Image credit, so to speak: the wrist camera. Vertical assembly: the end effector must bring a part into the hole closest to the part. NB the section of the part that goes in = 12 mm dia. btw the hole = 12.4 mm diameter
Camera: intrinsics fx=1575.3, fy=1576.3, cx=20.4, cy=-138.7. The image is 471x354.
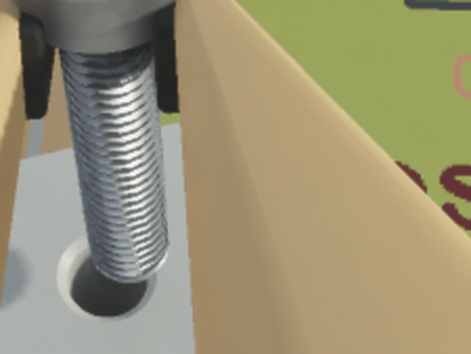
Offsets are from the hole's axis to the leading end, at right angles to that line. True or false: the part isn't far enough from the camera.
True
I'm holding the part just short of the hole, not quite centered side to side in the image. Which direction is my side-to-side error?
Rightward.
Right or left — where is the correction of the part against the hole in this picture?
Left
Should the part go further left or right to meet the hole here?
left
